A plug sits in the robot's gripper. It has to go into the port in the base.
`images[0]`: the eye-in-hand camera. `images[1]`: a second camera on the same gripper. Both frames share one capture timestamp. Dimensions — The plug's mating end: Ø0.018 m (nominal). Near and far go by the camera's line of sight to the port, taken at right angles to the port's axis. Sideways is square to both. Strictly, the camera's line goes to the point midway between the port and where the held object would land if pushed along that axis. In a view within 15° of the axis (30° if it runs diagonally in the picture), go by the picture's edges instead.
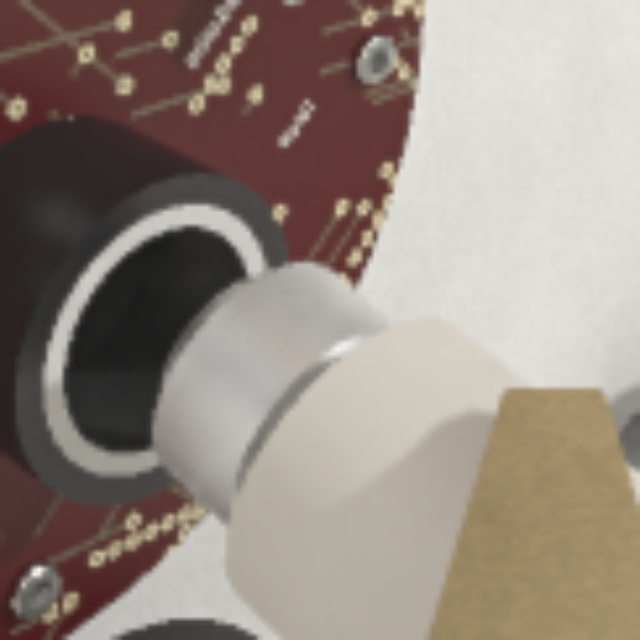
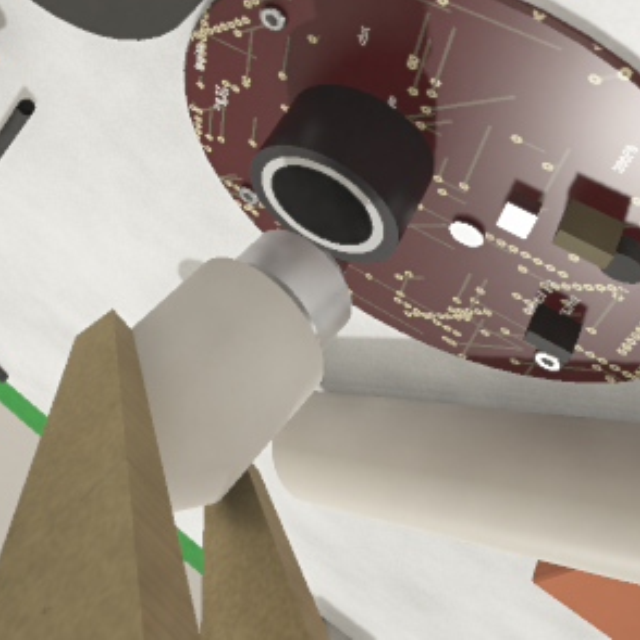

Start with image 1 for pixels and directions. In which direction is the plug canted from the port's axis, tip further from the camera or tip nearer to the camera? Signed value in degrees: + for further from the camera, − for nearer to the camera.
-9

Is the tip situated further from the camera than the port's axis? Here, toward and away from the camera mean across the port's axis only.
No

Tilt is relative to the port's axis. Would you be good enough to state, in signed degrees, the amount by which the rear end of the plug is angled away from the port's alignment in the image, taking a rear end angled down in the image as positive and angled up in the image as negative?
+9°

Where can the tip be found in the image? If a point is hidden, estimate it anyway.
(229, 349)

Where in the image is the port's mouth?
(160, 339)

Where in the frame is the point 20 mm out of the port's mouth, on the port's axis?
(332, 442)

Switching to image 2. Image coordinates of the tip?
(311, 269)

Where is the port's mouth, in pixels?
(320, 205)

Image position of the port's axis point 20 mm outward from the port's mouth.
(260, 302)

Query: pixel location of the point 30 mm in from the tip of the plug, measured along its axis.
(185, 398)

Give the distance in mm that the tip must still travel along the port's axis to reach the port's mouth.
10.0 mm

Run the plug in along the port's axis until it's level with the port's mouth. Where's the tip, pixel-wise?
(339, 222)

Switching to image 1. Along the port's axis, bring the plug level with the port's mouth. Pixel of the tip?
(145, 301)

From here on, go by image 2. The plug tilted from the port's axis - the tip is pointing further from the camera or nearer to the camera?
Further

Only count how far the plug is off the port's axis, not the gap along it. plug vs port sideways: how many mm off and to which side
3.9 mm, right

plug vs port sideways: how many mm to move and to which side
3.9 mm, left
